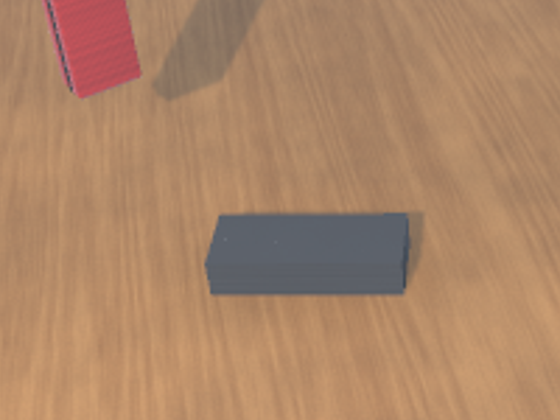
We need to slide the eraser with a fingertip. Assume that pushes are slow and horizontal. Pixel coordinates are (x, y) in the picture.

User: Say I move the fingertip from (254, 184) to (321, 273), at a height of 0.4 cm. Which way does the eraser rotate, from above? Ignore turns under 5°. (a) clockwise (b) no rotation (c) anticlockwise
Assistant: c
